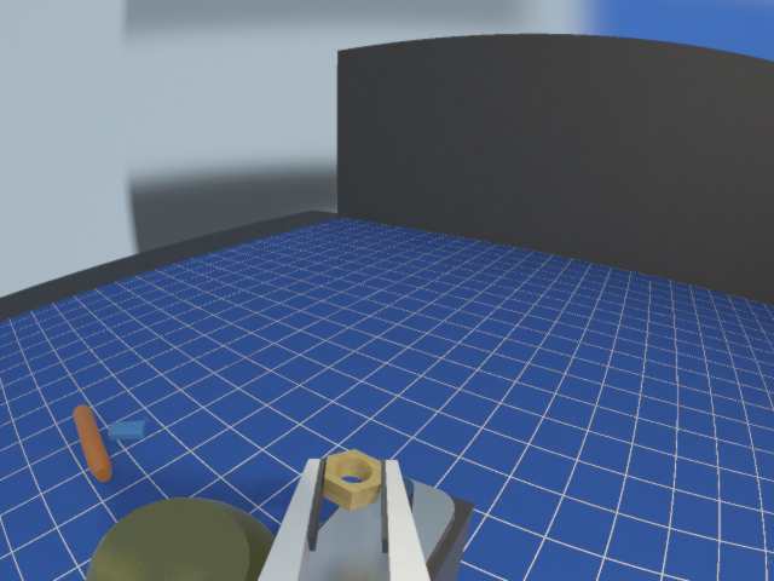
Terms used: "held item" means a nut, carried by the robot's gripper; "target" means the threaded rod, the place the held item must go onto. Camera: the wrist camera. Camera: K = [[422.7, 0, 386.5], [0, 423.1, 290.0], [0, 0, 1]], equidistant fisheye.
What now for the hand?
Swing the nut's top 8 degrees left, pivoting on its lower end. Shift the nut 15 mm right and 7 mm away from the camera. Then slide it straight on.
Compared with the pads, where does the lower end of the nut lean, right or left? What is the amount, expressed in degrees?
Left, 8 degrees
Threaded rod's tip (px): x=399, y=486
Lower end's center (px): x=350, y=489
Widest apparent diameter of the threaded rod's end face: 30 px
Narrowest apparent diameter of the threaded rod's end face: 21 px
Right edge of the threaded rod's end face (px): x=413, y=485
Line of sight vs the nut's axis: 43 degrees
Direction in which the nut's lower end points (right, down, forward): [-0.15, 0.93, 0.34]
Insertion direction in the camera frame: [-0.01, 0.93, 0.36]
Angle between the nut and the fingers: 85 degrees
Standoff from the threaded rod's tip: 7 mm
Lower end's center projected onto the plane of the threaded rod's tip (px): x=351, y=503
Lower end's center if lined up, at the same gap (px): x=399, y=471
